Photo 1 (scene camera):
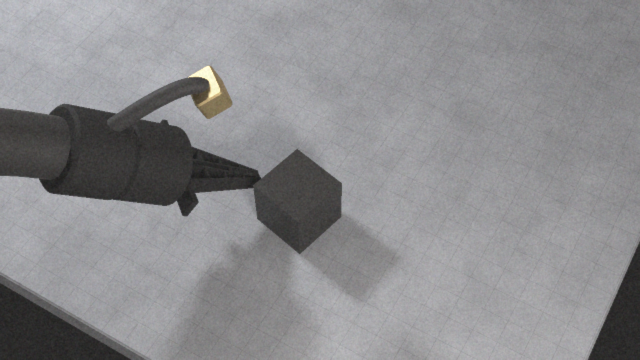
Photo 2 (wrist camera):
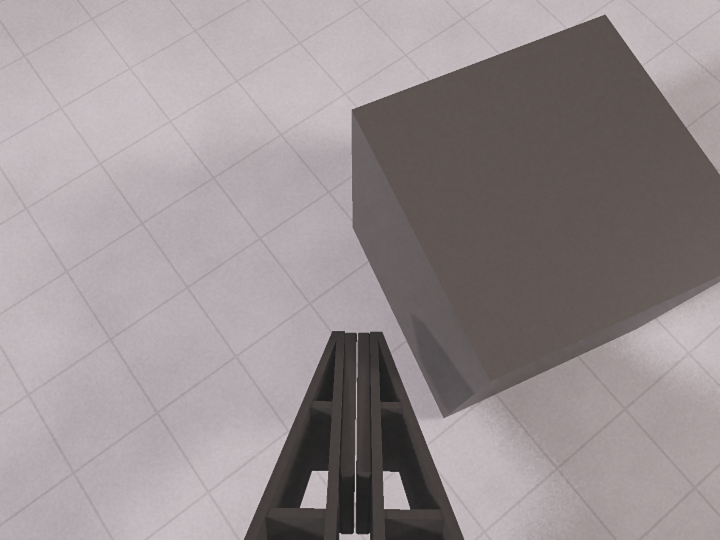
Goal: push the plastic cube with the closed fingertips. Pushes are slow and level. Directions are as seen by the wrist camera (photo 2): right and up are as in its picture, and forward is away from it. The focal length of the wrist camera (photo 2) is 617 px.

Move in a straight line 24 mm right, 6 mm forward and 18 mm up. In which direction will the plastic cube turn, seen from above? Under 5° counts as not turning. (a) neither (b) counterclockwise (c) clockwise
a

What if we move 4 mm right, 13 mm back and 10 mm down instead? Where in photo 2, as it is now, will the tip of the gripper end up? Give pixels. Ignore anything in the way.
(376, 423)

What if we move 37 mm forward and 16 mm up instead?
(357, 281)

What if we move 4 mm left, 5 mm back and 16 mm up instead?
(338, 284)

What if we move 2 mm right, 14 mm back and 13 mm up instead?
(367, 302)
